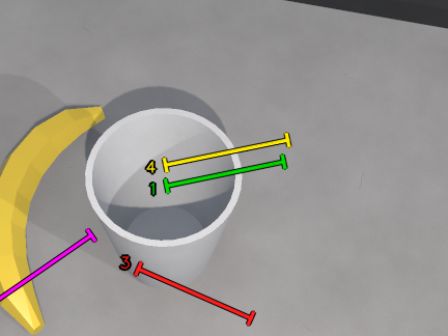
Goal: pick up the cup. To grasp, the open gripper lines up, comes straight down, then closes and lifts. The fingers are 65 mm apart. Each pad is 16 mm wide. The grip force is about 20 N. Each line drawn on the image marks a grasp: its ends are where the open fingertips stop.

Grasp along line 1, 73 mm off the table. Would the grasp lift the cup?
Yes.
